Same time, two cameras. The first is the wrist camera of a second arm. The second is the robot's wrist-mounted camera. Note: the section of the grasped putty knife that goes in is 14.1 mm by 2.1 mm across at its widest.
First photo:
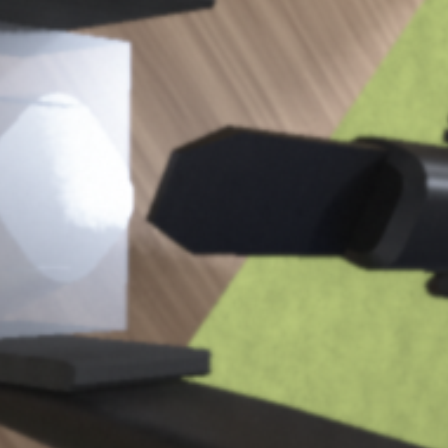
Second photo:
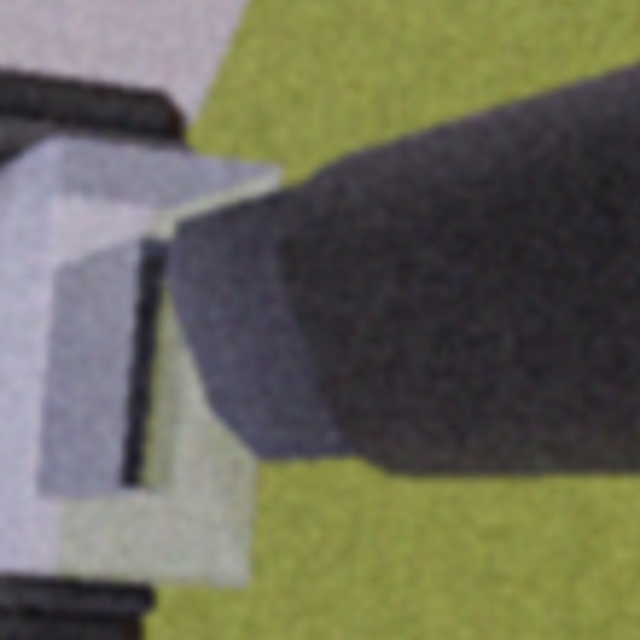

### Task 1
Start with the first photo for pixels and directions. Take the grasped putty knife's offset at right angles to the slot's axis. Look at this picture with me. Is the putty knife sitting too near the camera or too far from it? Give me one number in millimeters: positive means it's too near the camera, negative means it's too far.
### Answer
+0.9 mm
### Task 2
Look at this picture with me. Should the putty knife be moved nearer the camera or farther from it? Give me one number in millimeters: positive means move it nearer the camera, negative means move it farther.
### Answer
-0.9 mm
